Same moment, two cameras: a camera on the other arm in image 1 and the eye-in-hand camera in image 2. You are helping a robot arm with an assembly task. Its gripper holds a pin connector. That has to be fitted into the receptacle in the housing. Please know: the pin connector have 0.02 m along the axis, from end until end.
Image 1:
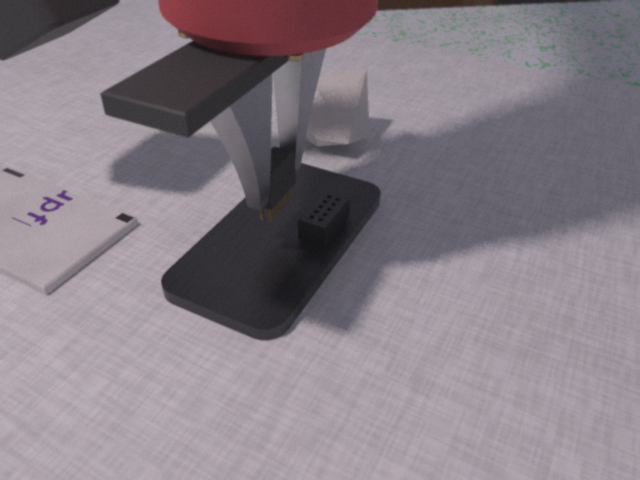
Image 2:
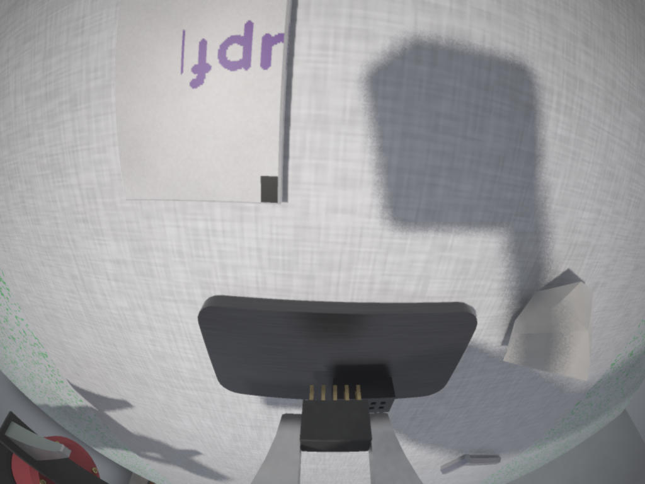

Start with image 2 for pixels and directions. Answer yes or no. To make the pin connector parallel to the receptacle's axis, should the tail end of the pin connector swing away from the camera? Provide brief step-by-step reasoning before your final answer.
Leading end at (334, 389)
20 mm back along its center line: (335, 446)
If it were straight, that would be at (336, 447)
The difference has a component of 1.3 px toward the camera
At about 1.27 px/mm, that's 1.3 / 1.27 = 1.0 mm
Its tail end leans asin(1.0 / 20) = 3° that way, so its leading end points away from the camera
Final answer: Yes
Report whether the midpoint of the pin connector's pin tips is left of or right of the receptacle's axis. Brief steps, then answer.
Leading end at (334, 389), receptacle at (362, 406)
Gap along the axis ≈ 1.7 mm
Pushed straight in, it lands at (334, 385)
Its miss has a component of 26.6 px left
Scale that way ≈ 3.02 px/mm
Offset = 26.6 / 3.02 = 8.8 mm
Final answer: Left
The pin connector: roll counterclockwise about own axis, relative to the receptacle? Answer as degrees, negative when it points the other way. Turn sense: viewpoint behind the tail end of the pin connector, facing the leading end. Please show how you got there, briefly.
Across its leading end, its midline runs from (310, 389) to (359, 389)
Matched to the receptacle, that would run from (310, 388) to (359, 389)
So it's rolled about 2° counterclockwise
Final answer: 2
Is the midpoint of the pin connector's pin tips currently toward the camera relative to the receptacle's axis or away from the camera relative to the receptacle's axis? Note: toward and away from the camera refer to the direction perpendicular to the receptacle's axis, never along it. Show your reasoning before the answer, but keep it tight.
Image 2: leading end at (334, 389), receptacle at (362, 406)
Image 1: leading end at (276, 209), receptacle at (324, 207)
Let g be the gap along the axis, d the offset away from image 2's camera, and s the offset to the right in image 2
s ≈ -8.8 mm
In image 2 it looks -6.3 mm out along the axis: 0.87 g + 0.48 d + 0.02 s = -6.3
In image 1 it looks -17.5 mm across the axis (right is positive): 0.95 d + 0.31 s = -17.5
Solving: g = 1.5 mm, d = -15.5 mm
Final answer: Toward
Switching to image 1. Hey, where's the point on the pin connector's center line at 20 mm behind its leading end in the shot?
(270, 161)
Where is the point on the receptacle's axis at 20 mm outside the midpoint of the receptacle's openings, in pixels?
(325, 160)
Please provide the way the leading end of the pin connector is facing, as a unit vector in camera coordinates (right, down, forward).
[0.04, 0.78, 0.63]
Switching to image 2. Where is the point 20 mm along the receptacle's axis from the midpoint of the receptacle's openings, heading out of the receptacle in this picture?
(367, 457)
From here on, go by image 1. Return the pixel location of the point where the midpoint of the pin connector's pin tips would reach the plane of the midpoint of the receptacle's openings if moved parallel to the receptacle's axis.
(276, 212)
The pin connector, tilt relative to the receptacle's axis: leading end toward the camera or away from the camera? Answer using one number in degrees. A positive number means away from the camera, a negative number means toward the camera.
-1
